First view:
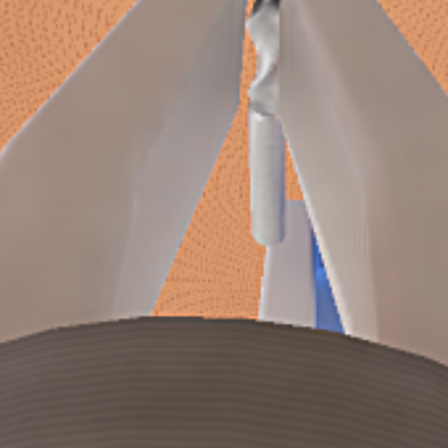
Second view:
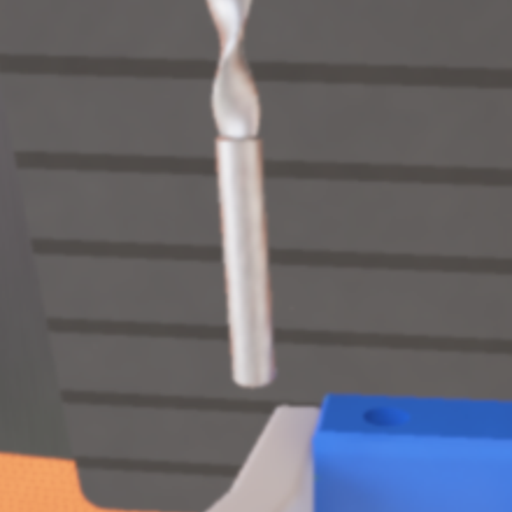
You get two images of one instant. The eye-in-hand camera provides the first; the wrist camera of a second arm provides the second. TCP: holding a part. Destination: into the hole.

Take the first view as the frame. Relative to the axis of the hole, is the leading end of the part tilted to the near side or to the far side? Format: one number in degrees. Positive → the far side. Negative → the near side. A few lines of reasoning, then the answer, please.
If it were straight, the part would be seen about 32° from end-on
It's seen about 33° from end-on
Its tail end leans 33 - 32 = 1° to the far side, so its leading end points to the near side
Answer: -1

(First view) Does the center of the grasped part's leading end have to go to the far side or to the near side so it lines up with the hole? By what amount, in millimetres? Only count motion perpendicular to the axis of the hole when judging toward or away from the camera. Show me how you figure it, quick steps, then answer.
The first view: leading end at [268, 233], hole at [373, 239]
The second view: leading end at [255, 381], hole at [386, 416]
Let g be the gap along the axis, d the offset away from the first view's camera, and s the offset to the right in the first view
s ≈ -18.1 mm
In the first view it looks -2.8 mm out along the axis: 0.53 g + 0.84 d + 0.07 s = -2.8
In the second view it looks 4.7 mm out along the axis: 0.91 g + 0.41 d - 0.06 s = 4.7
Solving: g = 6.7 mm, d = -6.1 mm
Answer: Far side, 6.1 mm

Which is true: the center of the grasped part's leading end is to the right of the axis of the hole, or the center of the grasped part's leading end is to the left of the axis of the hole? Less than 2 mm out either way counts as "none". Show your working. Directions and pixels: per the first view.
Leading end at [268, 233], hole at [373, 239]
Gap along the axis ≈ 6.7 mm
Pushed straight in, it lands at [267, 254]
Its miss has a component of 103.3 px left
Scale that way ≈ 5.71 px/mm
Offset = 103.3 / 5.71 = 18.1 mm
Answer: Left

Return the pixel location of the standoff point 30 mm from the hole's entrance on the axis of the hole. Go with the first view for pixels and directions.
[389, 136]

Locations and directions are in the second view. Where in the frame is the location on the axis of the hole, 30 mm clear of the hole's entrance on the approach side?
[390, 216]

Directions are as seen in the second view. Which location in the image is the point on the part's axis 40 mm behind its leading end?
[235, 88]

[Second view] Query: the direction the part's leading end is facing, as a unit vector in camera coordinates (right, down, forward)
[0.02, 0.93, 0.37]

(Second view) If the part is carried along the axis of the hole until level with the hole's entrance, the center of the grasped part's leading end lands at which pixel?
[256, 423]

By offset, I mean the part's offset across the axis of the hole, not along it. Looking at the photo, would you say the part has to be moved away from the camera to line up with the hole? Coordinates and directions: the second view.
Yes

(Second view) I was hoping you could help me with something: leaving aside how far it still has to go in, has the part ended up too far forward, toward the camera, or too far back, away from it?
forward
